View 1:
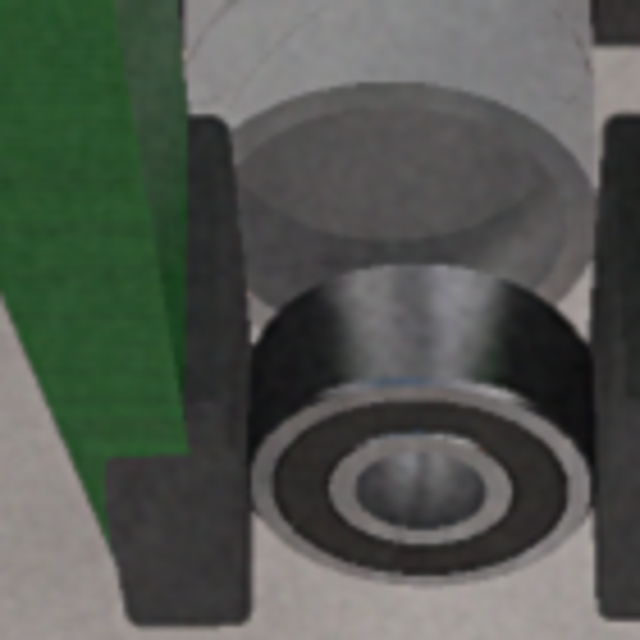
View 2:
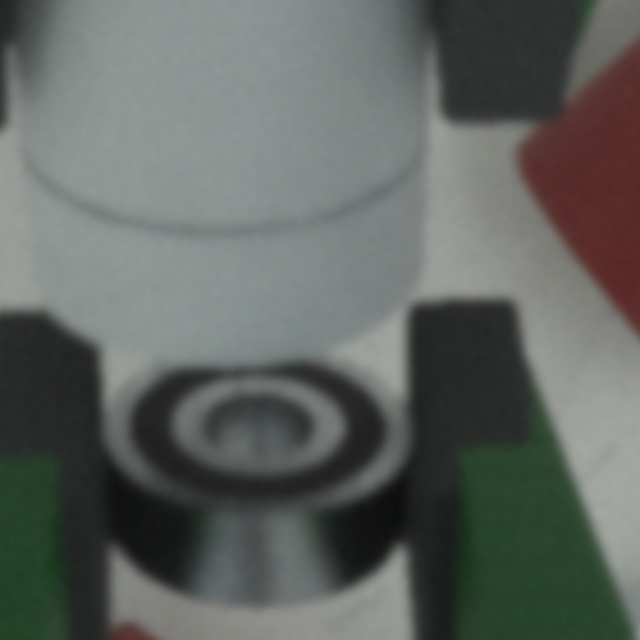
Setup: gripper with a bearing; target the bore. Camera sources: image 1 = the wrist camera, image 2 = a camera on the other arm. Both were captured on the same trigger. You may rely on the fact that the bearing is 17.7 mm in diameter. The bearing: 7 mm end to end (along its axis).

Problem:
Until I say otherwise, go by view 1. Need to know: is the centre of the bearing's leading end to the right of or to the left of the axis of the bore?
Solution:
Right

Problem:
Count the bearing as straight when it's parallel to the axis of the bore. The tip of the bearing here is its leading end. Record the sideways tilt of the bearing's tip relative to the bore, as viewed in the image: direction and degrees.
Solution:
Right, 2°

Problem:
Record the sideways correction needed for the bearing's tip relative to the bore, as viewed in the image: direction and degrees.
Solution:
Left, 2°

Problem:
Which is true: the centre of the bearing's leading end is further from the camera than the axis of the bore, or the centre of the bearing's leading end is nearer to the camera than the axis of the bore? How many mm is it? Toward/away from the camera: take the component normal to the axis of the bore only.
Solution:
Nearer, 1.4 mm

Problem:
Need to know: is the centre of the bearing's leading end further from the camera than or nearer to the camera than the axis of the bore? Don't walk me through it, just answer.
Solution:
Nearer

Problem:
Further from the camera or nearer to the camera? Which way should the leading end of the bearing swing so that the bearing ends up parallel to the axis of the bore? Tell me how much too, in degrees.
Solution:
Nearer, 1°

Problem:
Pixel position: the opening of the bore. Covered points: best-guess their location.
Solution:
(391,230)

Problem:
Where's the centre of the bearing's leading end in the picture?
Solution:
(423,379)

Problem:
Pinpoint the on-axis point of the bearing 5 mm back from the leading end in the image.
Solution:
(421,461)

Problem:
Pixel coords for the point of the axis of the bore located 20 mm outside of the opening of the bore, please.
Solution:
(395,556)

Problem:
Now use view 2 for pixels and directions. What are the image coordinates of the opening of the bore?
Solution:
(227,255)

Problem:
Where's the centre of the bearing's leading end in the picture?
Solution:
(258,424)

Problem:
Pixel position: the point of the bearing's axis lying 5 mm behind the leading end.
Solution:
(256,495)

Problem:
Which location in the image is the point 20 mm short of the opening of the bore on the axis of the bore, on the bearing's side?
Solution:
(234,544)

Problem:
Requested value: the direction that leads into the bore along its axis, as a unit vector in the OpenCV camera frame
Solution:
[-0.01, -0.74, -0.67]

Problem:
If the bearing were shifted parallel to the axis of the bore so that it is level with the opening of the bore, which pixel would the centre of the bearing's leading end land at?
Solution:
(255,268)

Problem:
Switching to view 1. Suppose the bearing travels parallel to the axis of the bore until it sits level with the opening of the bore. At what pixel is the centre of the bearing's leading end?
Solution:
(420,212)
